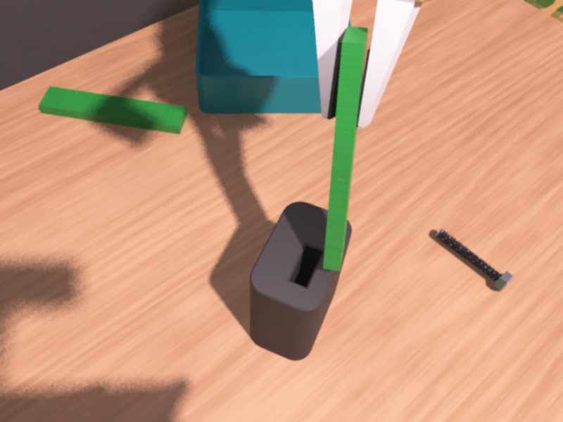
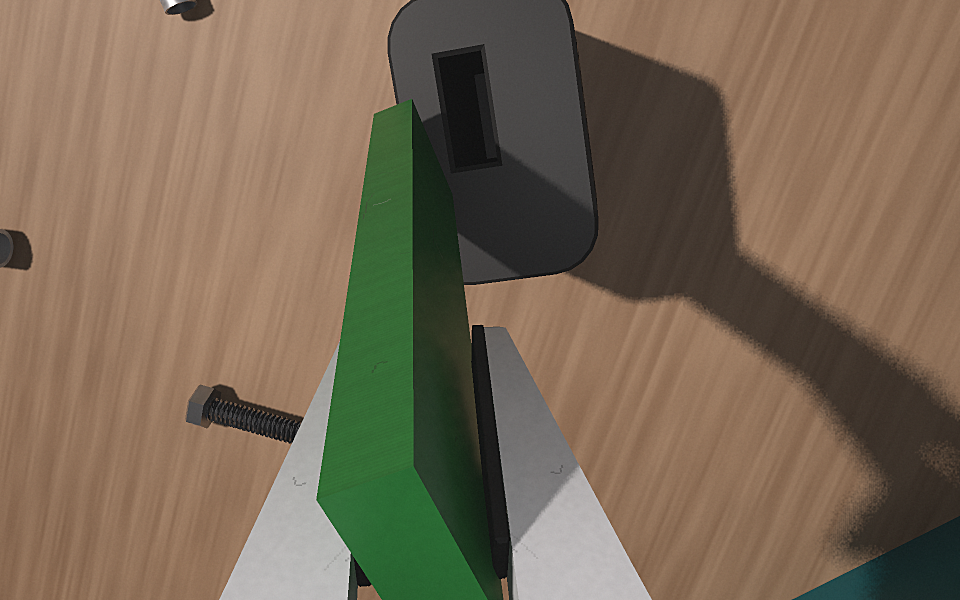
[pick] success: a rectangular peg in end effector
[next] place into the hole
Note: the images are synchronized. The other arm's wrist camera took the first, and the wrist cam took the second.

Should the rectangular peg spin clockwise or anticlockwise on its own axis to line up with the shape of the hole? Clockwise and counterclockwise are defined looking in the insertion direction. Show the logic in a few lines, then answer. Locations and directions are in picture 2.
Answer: Across its tip, its midline runs from (395, 162) to (432, 147)
Matched to the hole, that would run from (394, 158) to (434, 151)
So it's rolled about 11° anticlockwise
Answer: Clockwise
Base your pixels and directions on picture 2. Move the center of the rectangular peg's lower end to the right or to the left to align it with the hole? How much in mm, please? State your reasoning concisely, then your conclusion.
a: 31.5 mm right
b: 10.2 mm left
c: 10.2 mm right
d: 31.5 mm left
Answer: Tip at (414, 155), hole at (467, 110)
Gap along the axis ≈ 5.4 mm
Pushed straight in, it lands at (419, 154)
Its miss has a component of 47.8 px to the left
Scale that way ≈ 4.7 px/mm
Offset = 47.8 / 4.7 = 10.2 mm
Answer: c
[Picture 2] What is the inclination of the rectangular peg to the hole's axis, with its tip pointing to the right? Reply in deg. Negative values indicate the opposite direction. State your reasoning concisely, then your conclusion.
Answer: Tip at (414, 155)
50 mm back along its center line: (415, 263)
If it were straight, that would be at (338, 166)
The difference has a component of 68.6 px to the right
At about 6.65 px/mm, that's 68.6 / 6.65 = 10.3 mm
Its rear end leans asin(10.3 / 50) = 12° that way, so its tip points to the left
Answer: -12
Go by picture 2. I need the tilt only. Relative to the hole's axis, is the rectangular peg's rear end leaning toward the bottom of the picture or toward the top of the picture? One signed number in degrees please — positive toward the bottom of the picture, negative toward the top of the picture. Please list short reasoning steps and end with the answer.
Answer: Tip at (414, 155)
50 mm back along its center line: (415, 263)
If it were straight, that would be at (338, 166)
The difference has a component of 97.8 px toward the bottom of the picture
At about 6.83 px/mm, that's 97.8 / 6.83 = 14.3 mm
Its rear end leans asin(14.3 / 50) = 17° that way, so its tip points toward the top of the picture
Answer: 17
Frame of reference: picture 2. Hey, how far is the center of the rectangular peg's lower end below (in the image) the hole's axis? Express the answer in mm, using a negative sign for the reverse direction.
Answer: 9.1
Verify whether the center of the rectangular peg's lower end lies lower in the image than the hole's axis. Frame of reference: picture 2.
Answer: Yes
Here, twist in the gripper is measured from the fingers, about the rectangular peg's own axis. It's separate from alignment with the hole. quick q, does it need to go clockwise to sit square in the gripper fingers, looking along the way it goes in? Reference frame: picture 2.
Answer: yes
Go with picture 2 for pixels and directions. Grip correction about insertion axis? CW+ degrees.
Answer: +21°
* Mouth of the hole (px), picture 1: (306, 264)
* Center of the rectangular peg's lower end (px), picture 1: (334, 255)
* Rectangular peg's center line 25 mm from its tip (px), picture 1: (338, 214)
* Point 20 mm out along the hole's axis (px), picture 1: (309, 243)
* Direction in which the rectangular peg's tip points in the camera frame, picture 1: [-0.02, 0.83, 0.56]
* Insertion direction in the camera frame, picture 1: [-0.05, 0.58, 0.82]
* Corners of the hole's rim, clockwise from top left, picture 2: (436, 57), (480, 49), (497, 161), (454, 168)
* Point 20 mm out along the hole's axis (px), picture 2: (450, 107)
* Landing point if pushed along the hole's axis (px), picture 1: (332, 261)
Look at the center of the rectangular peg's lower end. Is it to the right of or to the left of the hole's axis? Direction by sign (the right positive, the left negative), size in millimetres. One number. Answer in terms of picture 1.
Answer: 12.6
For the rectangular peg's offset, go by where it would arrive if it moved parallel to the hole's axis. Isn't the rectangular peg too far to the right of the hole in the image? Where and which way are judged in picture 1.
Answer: Yes
